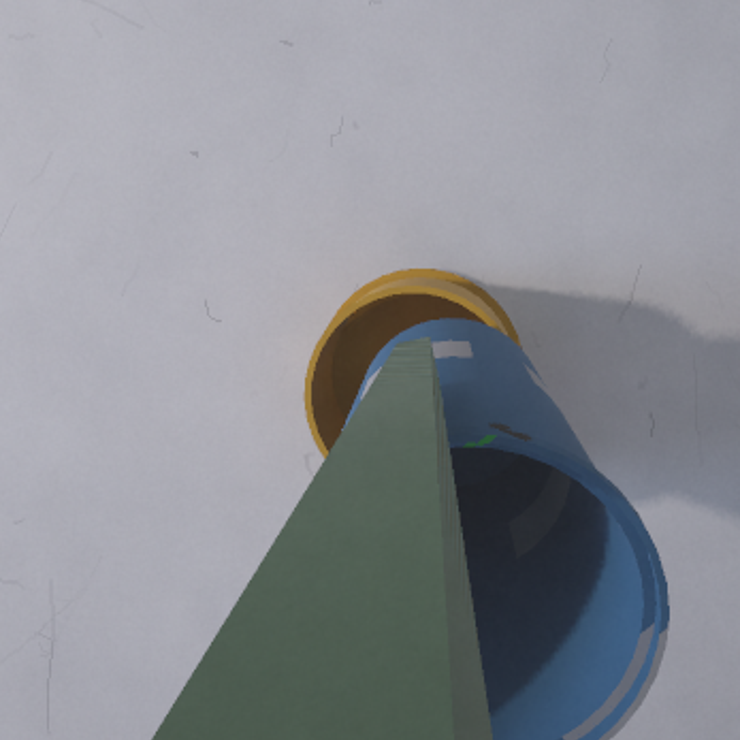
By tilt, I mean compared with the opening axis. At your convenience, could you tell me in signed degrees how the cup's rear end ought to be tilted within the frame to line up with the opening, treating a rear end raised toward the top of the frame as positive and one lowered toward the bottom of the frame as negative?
+11°
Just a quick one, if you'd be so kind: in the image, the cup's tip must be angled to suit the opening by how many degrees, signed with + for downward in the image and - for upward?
+11°
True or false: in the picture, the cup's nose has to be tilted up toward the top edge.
False
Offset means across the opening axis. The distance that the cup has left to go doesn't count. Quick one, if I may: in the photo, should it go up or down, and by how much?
Up, 0.8 mm
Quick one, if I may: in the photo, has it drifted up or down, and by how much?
Down, 0.8 mm
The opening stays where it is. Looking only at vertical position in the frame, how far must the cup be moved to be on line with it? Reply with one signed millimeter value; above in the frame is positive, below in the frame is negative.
+0.8 mm
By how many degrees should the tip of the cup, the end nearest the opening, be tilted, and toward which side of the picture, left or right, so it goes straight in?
3° to the right
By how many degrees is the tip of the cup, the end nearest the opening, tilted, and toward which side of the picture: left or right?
3° to the left
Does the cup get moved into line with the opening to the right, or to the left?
left
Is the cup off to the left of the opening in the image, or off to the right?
It's off to the right.
